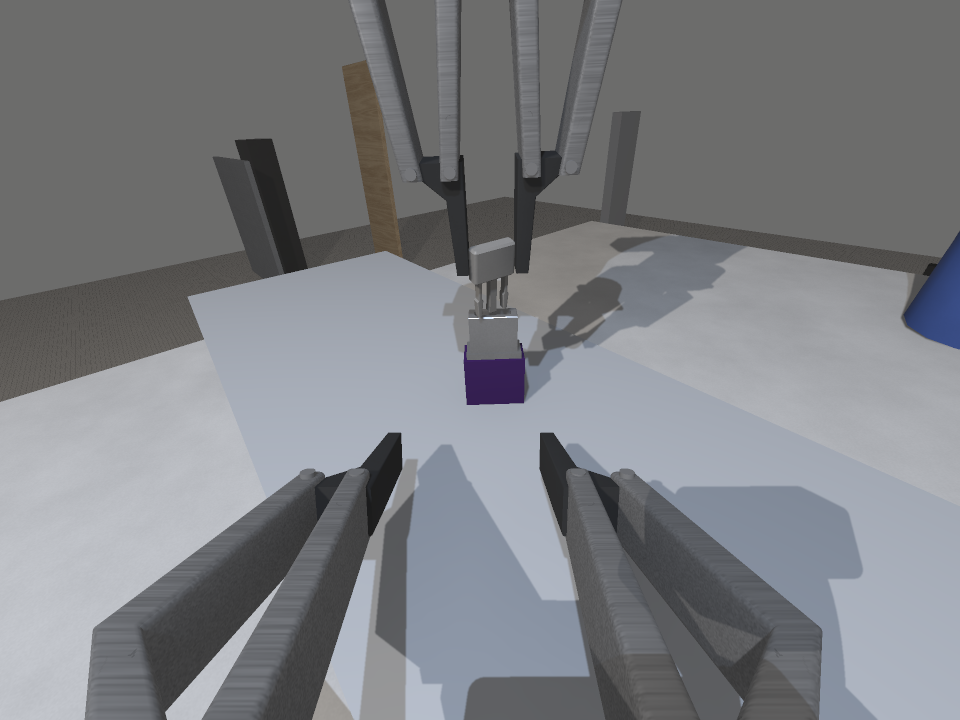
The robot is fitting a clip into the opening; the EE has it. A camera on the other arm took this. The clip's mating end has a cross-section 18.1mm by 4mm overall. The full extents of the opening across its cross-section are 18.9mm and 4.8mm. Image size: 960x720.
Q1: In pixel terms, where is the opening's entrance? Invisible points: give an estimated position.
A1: [492, 312]
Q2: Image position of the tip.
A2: [491, 310]
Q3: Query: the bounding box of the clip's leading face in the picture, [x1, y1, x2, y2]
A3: [475, 304, 506, 317]
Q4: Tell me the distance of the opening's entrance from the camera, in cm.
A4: 20.6 cm
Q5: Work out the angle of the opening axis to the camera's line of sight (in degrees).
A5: 65°
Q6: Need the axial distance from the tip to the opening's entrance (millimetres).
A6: 3 mm
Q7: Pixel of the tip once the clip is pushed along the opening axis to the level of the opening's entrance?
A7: [491, 315]
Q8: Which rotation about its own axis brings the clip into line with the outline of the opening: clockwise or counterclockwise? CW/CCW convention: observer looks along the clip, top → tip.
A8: clockwise
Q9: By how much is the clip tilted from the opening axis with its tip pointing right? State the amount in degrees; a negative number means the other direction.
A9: -2
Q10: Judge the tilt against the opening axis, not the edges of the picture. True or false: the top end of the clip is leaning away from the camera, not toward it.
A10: False
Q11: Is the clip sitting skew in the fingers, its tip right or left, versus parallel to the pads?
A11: left
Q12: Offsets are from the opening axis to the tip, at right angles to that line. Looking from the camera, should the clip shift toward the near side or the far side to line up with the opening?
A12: Far side
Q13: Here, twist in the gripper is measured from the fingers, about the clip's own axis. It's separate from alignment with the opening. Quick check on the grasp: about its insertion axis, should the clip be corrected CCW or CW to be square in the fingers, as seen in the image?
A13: CW
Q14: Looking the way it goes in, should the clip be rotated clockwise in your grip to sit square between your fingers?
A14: Yes
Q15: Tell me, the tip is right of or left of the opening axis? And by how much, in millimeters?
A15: left, 1 mm
